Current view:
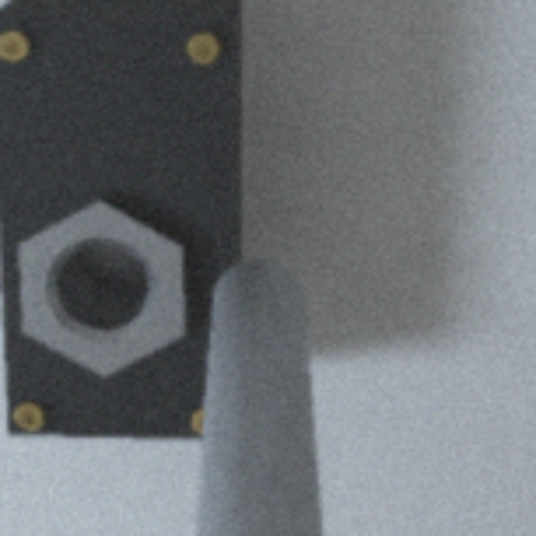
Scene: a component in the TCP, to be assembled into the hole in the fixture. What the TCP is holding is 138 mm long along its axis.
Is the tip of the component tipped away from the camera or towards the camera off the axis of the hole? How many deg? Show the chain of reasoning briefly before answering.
Tip at (259, 301)
50 mm back along its center line: (259, 416)
If it were straight, that would be at (243, 417)
The difference has a component of 4.7 px towards the camera
At about 5.71 px/mm, that's 4.7 / 5.71 = 0.8 mm
Its back end leans asin(0.8 / 50) = 1° that way, so its tip points away from the camera
Answer: away, 1 degree

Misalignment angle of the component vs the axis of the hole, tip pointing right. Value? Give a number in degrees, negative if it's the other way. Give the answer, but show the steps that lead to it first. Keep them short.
Tip at (259, 301)
50 mm back along its center line: (259, 416)
If it were straight, that would be at (243, 417)
The difference has a component of 14.4 px right
At about 6.26 px/mm, that's 14.4 / 6.26 = 2.3 mm
Its back end leans asin(2.3 / 50) = 3° that way, so its tip points left
Answer: -3

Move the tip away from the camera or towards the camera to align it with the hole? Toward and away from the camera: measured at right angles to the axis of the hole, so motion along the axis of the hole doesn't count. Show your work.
Tip at (259, 301), hole at (101, 290)
Gap along the axis ≈ 32.5 mm
Pushed straight in, it lands at (266, 244)
Its miss has a component of 87.8 px towards the camera
Scale that way ≈ 4.38 px/mm
Offset = 87.8 / 4.38 = 20.0 mm
Answer: away
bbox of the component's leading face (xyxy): [213, 258, 304, 343]
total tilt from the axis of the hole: 3 degrees
